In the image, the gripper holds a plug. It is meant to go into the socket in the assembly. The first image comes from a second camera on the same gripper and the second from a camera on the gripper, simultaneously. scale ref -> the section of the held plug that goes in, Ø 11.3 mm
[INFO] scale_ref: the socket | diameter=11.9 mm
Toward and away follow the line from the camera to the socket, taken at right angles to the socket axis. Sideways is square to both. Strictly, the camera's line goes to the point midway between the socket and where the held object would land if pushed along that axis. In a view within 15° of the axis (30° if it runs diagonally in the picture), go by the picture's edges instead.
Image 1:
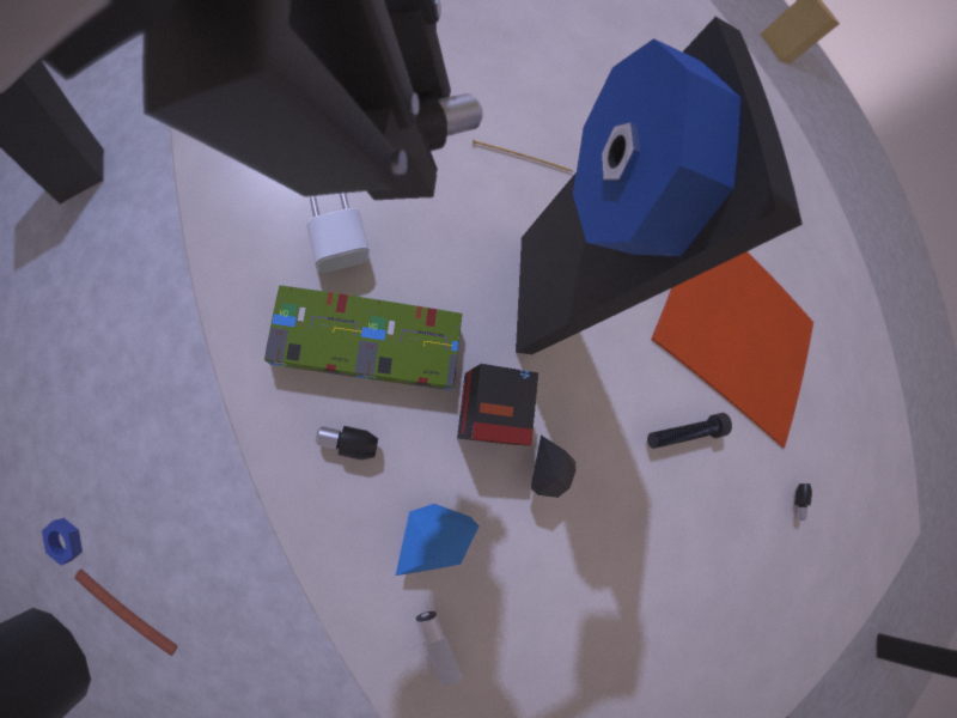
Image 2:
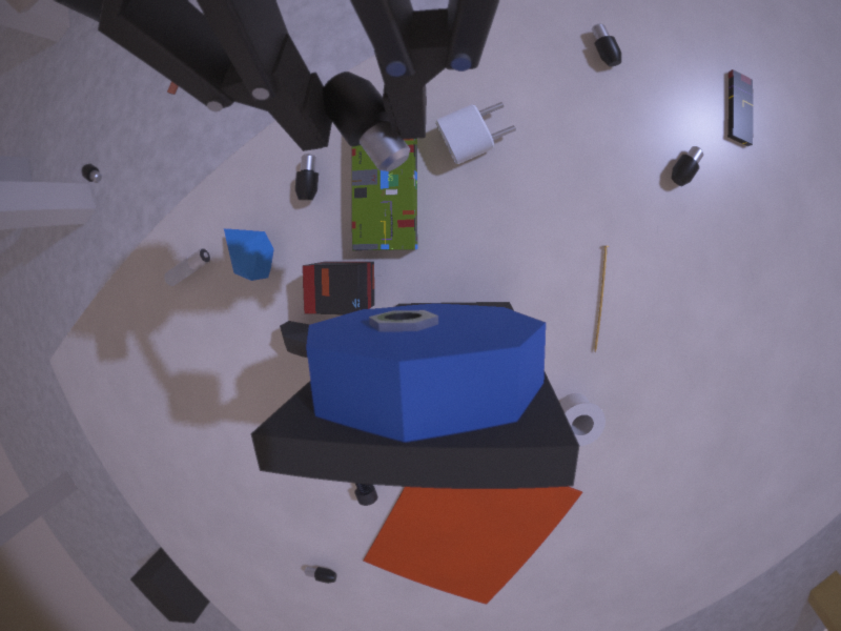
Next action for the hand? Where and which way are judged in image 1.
Swing the plug's tail end 23 degrees toward the top of the picture and 24 degrees to the far side, pivoting on its tip. Shift the plug 0.8 mm toward the bottom of the picture. Then slide it straight in.
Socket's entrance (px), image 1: (616, 151)
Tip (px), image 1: (475, 110)
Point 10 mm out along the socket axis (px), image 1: (589, 142)
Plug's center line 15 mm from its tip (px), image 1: (429, 121)
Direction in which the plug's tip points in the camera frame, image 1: [0.84, -0.43, 0.32]
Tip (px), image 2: (397, 163)
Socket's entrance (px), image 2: (403, 316)
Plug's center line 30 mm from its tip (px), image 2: (344, 93)
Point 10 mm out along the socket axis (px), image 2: (401, 284)
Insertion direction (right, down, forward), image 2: [0.04, 0.98, 0.20]
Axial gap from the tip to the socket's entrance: 46.8 mm
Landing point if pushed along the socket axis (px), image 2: (403, 316)
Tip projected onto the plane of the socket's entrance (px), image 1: (617, 149)

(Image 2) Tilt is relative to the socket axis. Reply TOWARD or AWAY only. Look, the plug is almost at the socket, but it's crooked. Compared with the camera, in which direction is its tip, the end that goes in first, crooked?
TOWARD

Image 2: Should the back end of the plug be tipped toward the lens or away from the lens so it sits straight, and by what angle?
Toward the lens, 6°
